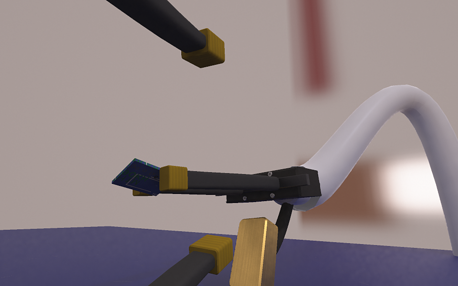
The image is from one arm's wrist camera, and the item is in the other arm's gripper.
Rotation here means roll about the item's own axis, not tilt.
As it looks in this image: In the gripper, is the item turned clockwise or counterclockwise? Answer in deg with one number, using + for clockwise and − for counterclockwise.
-27
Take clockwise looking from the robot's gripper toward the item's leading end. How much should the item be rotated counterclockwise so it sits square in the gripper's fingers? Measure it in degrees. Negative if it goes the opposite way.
27
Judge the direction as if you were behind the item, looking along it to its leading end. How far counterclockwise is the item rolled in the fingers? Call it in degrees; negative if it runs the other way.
-27
